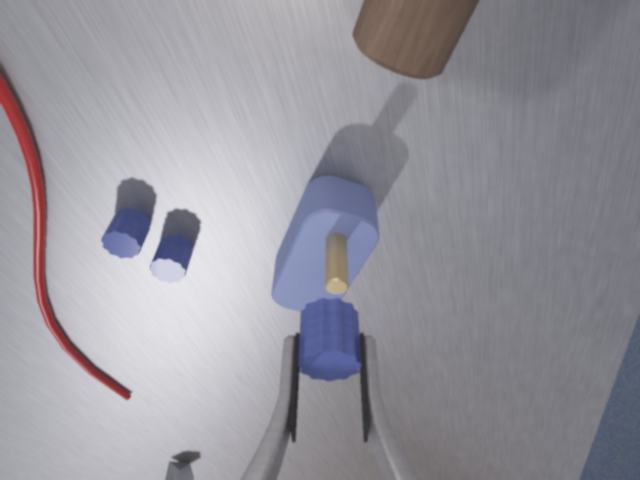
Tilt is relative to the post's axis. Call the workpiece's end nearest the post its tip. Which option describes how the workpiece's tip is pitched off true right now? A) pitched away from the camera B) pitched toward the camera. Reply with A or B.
B
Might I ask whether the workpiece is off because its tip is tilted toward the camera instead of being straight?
Yes
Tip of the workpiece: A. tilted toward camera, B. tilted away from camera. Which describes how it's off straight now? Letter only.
A
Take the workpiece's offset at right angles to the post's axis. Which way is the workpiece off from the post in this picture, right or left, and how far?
Left, 2.5 mm
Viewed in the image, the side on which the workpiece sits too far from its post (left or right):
Left
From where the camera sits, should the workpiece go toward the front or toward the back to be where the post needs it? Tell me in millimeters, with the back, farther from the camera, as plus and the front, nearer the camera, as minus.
+21.1 mm
